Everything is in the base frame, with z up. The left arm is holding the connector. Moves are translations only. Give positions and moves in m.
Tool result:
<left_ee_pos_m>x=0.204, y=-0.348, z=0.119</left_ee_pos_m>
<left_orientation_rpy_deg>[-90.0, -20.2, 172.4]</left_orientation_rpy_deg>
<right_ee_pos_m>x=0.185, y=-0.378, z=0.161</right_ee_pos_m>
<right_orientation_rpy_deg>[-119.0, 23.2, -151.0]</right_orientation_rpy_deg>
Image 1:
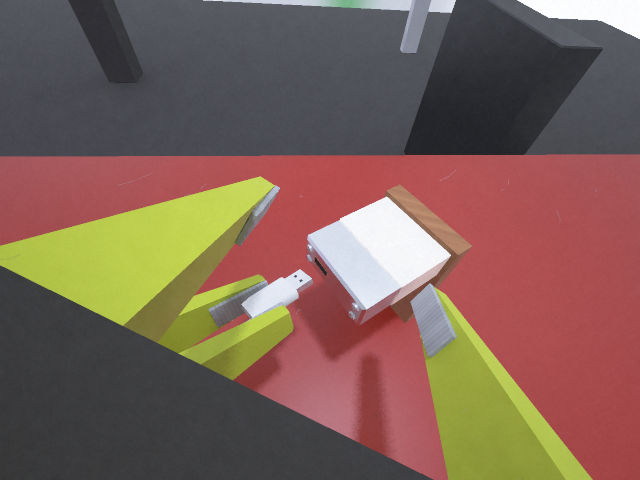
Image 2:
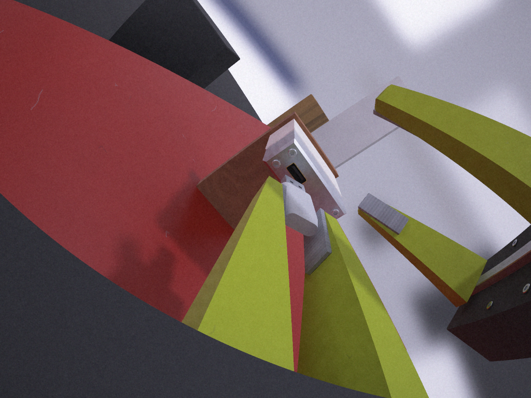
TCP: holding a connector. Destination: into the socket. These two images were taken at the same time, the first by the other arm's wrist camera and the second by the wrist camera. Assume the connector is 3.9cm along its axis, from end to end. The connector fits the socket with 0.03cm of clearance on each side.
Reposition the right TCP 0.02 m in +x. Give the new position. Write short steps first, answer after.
Now at x=0.185, y=-0.378, z=0.161
Move by x=0.020, y=0.000, z=0.000
x: 0.185 + 0.020 = 0.205
y: -0.378 + 0.000 = -0.378
z: 0.161 + 0.000 = 0.161
Final answer: x=0.205, y=-0.378, z=0.161
